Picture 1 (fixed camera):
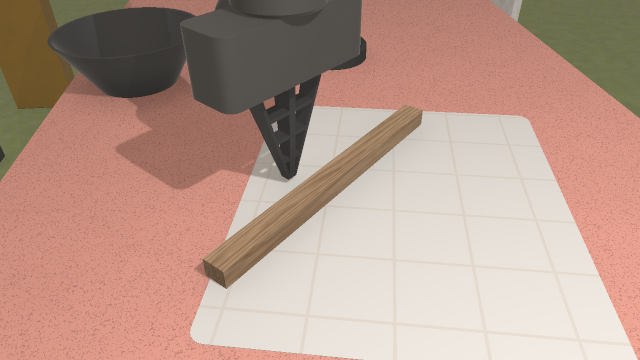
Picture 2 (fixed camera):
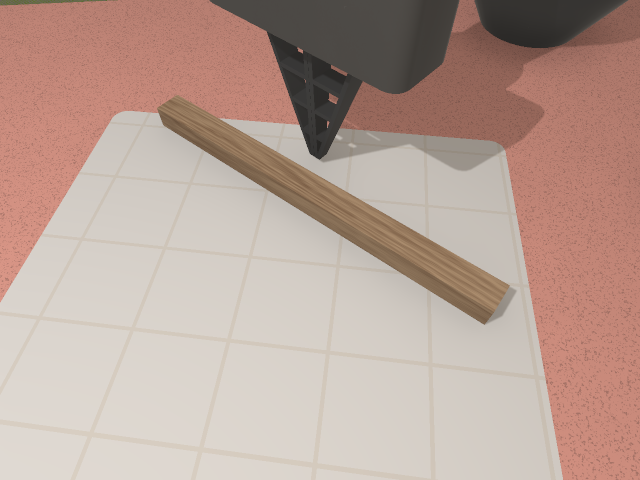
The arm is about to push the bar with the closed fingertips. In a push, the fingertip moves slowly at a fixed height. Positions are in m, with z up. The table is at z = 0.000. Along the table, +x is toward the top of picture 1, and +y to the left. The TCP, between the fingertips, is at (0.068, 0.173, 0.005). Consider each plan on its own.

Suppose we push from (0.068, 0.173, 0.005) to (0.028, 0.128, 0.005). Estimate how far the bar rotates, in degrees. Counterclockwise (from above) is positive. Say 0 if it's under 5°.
16

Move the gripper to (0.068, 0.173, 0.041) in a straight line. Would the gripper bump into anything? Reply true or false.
false

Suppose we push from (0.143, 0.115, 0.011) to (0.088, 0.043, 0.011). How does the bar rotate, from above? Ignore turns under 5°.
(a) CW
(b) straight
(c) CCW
a
